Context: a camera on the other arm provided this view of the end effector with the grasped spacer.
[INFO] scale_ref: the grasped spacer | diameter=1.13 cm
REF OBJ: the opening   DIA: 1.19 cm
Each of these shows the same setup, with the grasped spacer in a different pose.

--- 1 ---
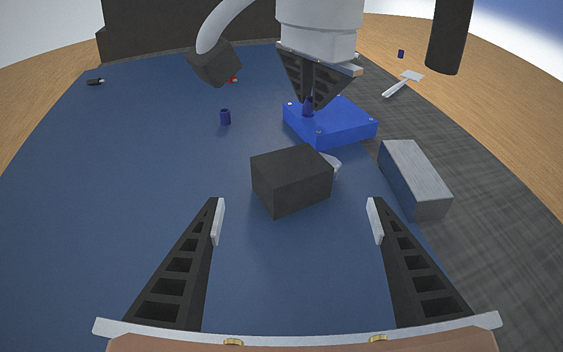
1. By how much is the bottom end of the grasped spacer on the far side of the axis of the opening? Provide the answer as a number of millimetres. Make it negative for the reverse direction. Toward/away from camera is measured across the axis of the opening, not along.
-1.2
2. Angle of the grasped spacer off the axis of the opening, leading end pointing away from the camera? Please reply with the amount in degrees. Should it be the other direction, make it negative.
15.6
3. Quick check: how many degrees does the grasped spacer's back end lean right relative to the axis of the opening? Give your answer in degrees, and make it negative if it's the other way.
14.7
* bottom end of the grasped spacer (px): [306, 110]
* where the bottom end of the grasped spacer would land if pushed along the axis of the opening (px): [306, 114]
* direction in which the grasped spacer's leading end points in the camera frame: [-0.24, 0.54, 0.81]

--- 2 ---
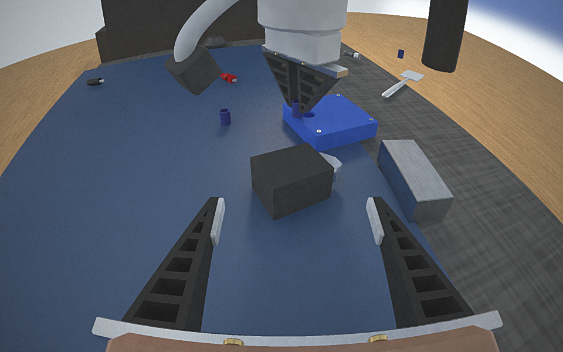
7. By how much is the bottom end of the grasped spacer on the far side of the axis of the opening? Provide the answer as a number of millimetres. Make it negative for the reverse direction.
-9.4
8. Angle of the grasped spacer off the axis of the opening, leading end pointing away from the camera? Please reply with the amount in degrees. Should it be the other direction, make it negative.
0.0
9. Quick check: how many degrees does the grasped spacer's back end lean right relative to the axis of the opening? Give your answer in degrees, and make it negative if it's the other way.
0.0
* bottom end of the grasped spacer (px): [297, 115]
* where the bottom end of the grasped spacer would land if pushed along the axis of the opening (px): [297, 118]
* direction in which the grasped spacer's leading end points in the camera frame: [-0.01, 0.77, 0.64]

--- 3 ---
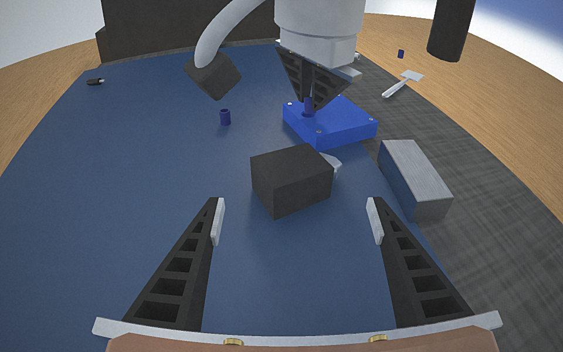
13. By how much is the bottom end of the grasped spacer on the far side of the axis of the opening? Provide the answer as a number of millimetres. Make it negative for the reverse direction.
-4.0
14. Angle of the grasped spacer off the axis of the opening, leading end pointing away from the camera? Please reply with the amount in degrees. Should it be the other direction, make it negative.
-19.6
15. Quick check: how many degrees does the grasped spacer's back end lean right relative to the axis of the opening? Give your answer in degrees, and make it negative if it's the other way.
-6.7
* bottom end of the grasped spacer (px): [310, 112]
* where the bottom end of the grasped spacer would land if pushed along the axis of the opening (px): [310, 116]
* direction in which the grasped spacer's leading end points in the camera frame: [0.07, 0.94, 0.33]

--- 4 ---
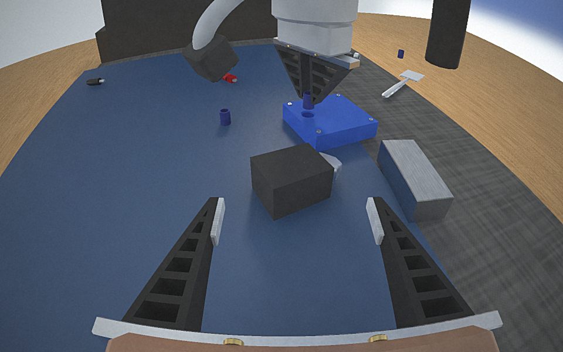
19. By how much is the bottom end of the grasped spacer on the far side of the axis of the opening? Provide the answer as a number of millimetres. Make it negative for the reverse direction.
0.0
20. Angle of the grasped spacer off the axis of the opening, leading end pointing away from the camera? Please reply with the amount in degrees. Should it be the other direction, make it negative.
0.0
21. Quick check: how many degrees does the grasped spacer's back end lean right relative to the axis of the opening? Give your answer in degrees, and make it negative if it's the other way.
0.0
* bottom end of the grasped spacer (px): [308, 107]
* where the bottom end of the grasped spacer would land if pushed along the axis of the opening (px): [308, 114]
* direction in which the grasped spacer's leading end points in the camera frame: [-0.01, 0.77, 0.64]

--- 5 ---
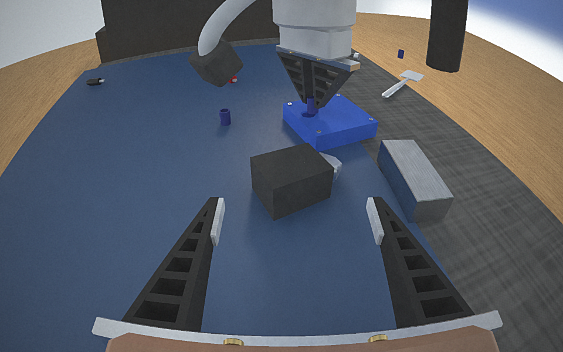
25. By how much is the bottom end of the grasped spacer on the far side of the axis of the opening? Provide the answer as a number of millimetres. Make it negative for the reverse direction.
3.2
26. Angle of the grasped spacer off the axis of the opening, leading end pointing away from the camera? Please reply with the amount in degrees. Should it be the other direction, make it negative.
-6.8
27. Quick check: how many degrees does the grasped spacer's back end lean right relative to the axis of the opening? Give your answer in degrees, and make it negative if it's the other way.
-5.5
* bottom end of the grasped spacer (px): [312, 112]
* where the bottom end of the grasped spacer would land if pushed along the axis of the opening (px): [312, 112]
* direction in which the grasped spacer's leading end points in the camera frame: [0.07, 0.84, 0.53]

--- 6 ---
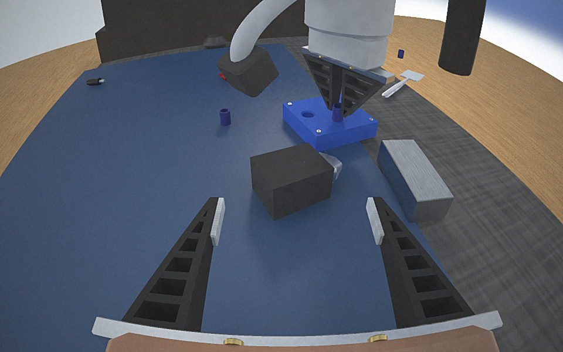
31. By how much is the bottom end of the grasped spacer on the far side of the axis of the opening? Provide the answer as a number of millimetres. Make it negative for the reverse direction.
-7.6
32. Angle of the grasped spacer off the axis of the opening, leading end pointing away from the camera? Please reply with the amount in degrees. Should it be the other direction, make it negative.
8.9
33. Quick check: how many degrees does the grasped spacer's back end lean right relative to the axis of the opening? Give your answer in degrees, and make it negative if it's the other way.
-4.2
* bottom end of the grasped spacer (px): [337, 118]
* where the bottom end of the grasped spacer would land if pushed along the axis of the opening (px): [337, 120]
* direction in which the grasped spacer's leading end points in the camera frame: [0.09, 0.67, 0.74]

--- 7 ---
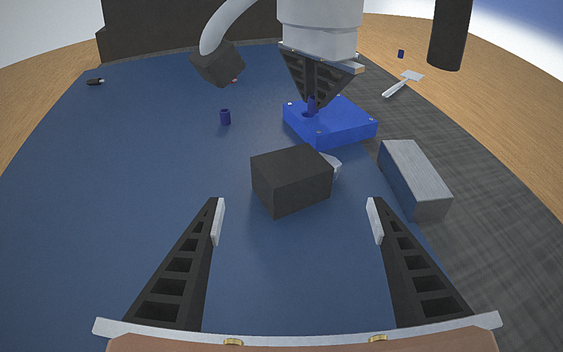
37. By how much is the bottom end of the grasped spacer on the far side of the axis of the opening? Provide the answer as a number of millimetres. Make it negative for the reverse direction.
-0.1
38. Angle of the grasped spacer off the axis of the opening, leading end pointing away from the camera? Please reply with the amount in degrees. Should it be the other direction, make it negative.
0.0
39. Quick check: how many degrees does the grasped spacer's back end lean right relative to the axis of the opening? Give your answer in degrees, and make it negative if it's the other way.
0.0
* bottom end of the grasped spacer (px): [312, 111]
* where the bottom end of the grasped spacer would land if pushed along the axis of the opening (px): [312, 114]
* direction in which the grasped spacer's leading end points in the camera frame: [-0.01, 0.77, 0.64]
